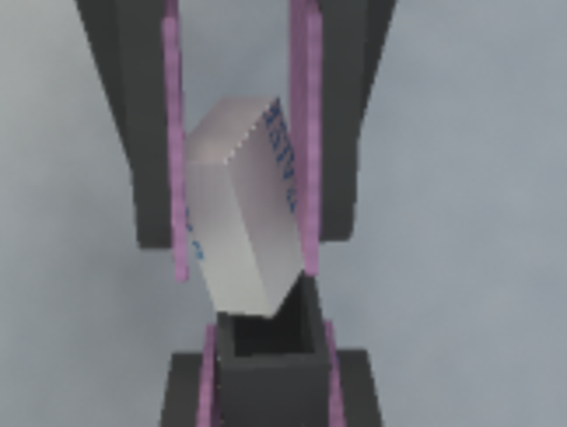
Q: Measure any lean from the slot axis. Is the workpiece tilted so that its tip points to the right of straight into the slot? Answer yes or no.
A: yes

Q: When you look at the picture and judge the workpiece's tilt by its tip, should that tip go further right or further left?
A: The tip should go further left.

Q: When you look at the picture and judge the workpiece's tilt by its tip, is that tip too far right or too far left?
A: The tip is too far right.

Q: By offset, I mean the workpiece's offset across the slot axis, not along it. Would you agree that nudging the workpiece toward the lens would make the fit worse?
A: No

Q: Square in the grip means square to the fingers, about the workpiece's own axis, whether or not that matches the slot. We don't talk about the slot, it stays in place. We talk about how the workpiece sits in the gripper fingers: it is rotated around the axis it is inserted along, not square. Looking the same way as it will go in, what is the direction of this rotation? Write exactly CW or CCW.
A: CW

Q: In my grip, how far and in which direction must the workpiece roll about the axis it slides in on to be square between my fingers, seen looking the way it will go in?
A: 29° counterclockwise

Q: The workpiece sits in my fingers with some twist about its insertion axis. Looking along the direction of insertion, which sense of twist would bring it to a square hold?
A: Counterclockwise

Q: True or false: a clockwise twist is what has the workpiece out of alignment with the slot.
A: True

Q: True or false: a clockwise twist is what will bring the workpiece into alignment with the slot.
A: False

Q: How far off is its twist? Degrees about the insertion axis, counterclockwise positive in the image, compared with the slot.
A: -29
